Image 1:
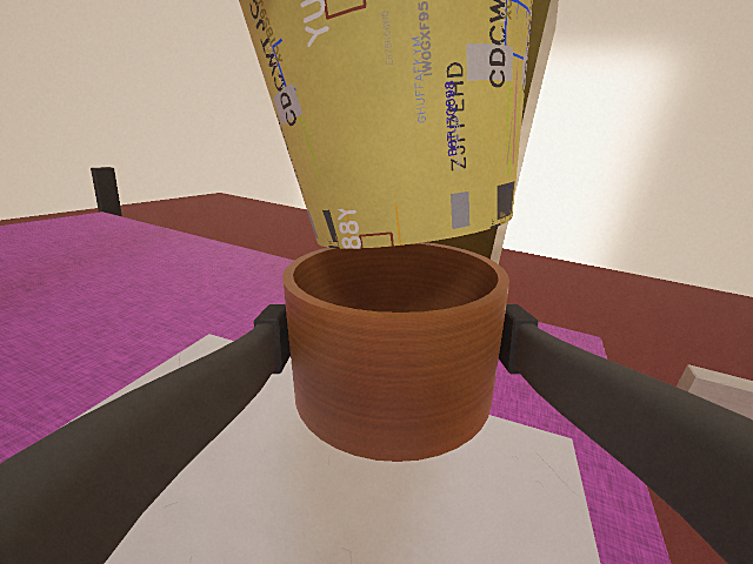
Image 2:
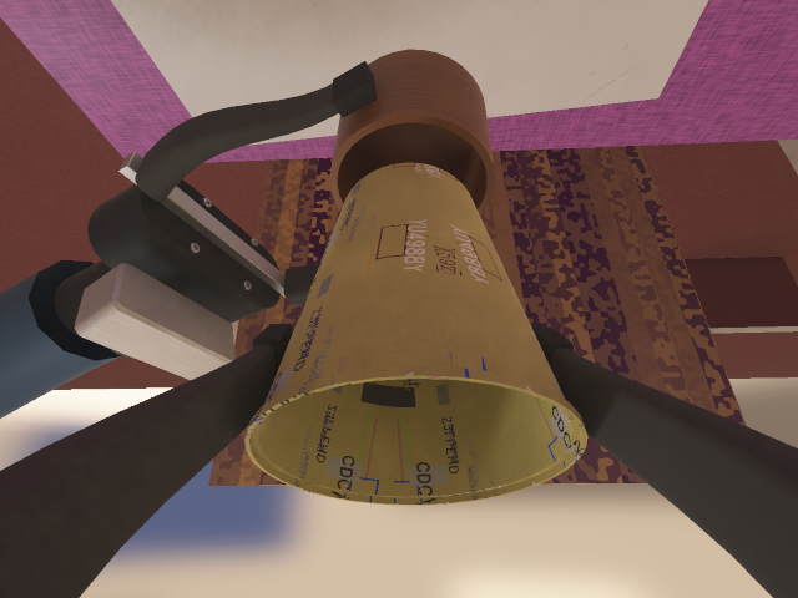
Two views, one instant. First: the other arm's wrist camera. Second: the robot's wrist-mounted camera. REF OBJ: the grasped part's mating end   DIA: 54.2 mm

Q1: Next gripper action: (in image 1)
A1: Swing the grasped part's rear end 9° right and 5° towards the camera, pivoting on its tip. Move the grasped part 4.7 mm left and 2.9 mm away from the camera. Then slide it straight in.
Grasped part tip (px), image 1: x=411, y=226
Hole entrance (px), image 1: x=394, y=268
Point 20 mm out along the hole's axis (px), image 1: x=395, y=203
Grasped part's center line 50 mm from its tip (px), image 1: x=388, y=26
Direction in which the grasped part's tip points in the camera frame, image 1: [0.14, 0.95, 0.28]
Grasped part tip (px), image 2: x=408, y=224
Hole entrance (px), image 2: x=411, y=190
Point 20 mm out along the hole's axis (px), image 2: x=410, y=226
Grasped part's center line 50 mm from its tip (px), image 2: x=410, y=320
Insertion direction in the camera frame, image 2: [0.03, -0.86, 0.52]
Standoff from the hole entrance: 13.8 mm
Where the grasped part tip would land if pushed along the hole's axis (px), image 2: x=408, y=200
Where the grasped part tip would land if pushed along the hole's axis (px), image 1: x=409, y=272
